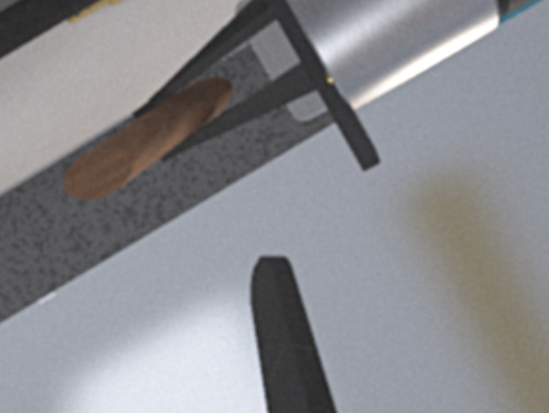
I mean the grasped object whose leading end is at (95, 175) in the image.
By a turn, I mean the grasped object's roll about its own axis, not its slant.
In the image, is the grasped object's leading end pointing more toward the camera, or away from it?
Toward
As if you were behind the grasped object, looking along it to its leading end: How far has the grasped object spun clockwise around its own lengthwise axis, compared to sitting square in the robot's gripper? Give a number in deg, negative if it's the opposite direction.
-4
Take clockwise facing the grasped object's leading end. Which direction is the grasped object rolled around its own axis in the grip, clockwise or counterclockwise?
Clockwise
